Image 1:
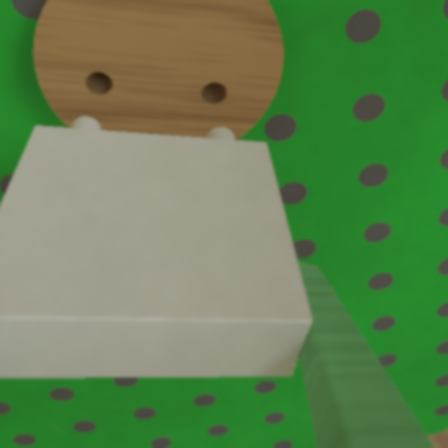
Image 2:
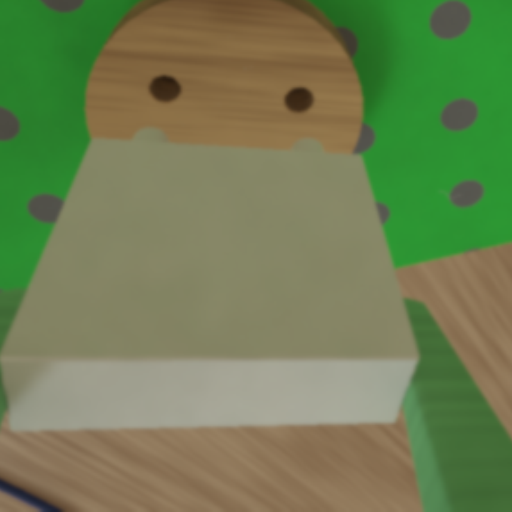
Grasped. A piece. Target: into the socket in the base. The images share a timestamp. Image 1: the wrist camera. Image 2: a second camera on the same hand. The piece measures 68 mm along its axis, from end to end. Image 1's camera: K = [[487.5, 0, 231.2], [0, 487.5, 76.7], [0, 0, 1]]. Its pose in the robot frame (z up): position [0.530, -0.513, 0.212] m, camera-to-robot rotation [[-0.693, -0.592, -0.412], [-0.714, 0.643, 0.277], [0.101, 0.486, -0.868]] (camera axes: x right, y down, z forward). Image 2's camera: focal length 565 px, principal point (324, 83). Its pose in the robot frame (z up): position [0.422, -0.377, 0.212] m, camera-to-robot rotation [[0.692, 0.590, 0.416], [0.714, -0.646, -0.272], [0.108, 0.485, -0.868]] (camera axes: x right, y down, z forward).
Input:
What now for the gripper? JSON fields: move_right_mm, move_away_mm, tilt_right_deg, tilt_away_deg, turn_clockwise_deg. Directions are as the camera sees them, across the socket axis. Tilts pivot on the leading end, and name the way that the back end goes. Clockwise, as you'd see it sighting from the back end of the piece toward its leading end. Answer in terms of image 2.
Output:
{"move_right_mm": -0.1, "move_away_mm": 0.0, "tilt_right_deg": 0, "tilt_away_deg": 0, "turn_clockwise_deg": 0}

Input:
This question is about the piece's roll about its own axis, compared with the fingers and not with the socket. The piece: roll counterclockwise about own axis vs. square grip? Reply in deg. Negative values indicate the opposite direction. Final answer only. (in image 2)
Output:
0.0

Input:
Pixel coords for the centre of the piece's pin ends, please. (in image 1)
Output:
(154, 132)

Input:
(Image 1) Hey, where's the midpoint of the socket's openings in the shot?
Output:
(157, 89)

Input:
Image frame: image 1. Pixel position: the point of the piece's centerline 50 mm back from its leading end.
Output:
(144, 269)

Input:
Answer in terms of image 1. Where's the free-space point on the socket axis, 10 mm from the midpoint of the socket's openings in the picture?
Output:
(156, 104)

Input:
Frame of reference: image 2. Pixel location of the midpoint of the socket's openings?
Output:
(233, 94)

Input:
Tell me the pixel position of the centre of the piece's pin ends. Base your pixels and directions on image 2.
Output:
(230, 145)

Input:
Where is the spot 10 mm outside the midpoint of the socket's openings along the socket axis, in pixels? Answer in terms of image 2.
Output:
(232, 112)

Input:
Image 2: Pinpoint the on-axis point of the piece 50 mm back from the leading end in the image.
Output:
(222, 302)

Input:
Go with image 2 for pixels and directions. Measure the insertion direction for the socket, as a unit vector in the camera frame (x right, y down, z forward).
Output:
[-0.11, -0.48, 0.87]

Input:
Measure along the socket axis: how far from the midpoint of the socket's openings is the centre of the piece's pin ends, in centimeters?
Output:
2.6 cm

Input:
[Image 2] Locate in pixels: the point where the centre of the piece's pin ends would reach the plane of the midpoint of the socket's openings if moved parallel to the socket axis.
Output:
(234, 94)

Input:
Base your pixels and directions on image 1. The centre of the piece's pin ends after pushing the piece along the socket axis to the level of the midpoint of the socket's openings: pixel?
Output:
(157, 88)

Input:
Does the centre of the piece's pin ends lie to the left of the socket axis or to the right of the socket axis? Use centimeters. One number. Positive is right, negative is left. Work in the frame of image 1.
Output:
0.0

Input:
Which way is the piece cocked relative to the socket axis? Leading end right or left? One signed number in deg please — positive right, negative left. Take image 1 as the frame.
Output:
+0.3
